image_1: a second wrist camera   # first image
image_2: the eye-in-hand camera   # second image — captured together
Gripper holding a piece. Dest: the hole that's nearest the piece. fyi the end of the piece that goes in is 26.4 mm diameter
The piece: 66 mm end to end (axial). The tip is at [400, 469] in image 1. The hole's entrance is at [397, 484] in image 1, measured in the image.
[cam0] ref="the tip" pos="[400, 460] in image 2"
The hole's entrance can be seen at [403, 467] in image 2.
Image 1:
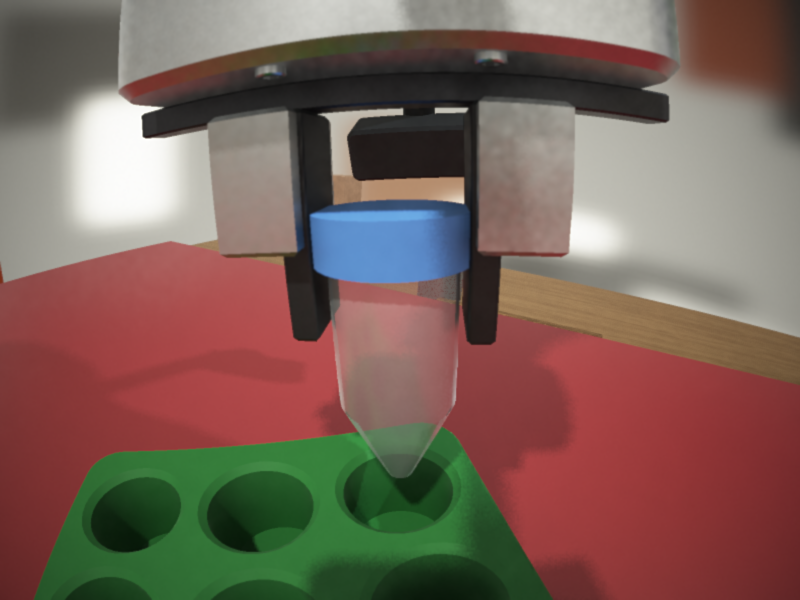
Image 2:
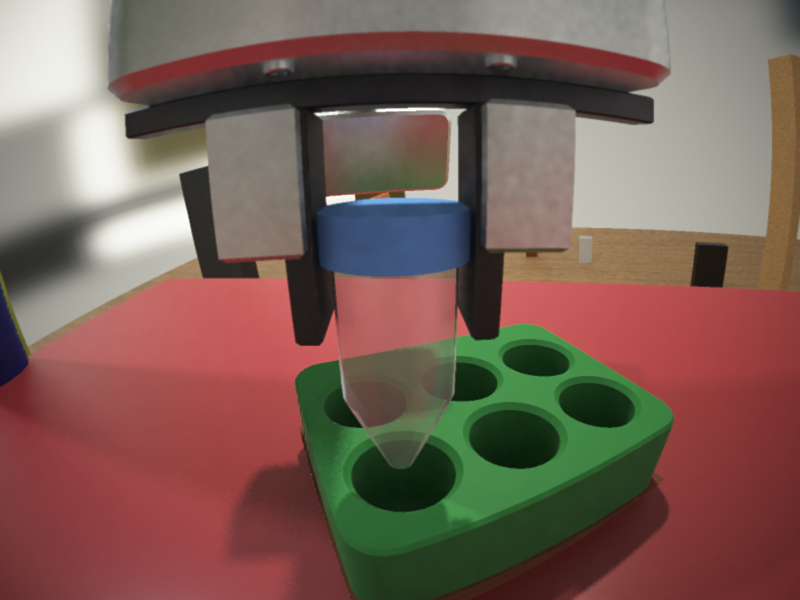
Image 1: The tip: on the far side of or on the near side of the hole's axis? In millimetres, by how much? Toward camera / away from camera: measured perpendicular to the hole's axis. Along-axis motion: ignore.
Far side, 1.5 mm
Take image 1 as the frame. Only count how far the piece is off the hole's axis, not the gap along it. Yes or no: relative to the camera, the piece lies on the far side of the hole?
Yes
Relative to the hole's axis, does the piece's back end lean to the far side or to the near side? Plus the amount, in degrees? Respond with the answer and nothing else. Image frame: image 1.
0°
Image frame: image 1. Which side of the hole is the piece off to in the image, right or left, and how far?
Right, 0.8 mm
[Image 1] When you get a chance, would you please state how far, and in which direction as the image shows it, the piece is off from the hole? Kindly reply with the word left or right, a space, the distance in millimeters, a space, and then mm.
right 0.8 mm
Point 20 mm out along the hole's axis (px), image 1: [395, 427]
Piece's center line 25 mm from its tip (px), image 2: [398, 383]
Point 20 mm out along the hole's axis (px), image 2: [401, 410]
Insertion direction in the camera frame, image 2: [0.02, 0.94, 0.35]
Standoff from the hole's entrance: 4.3 mm
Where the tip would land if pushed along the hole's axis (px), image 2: [401, 471]
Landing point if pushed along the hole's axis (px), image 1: [400, 480]
